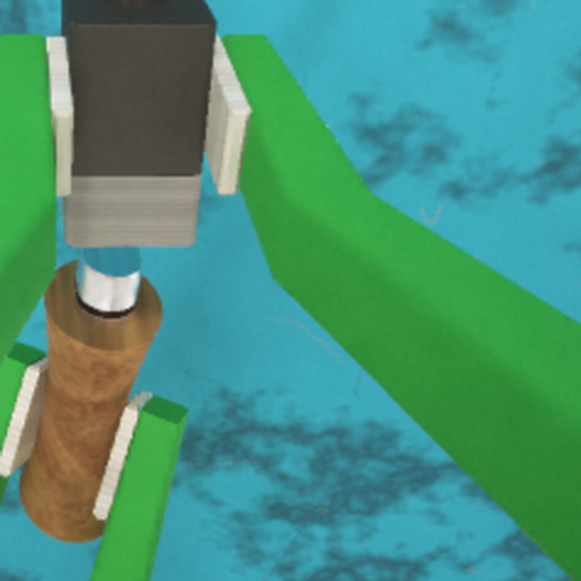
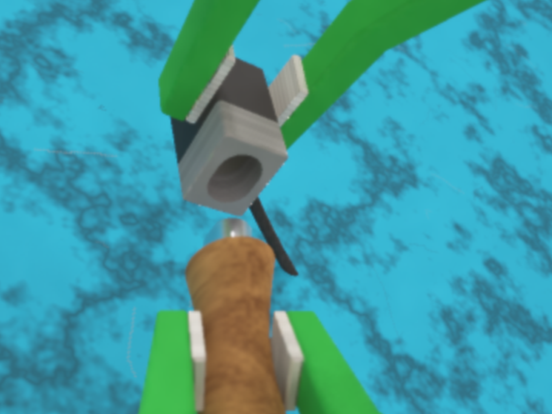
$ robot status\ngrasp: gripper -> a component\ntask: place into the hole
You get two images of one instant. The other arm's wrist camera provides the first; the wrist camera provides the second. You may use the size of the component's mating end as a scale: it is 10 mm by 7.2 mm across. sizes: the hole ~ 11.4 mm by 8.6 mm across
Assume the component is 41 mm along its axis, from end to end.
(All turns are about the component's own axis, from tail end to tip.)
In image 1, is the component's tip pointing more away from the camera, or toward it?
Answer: toward
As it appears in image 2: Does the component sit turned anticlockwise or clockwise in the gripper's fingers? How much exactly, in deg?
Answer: 25.6 deg clockwise
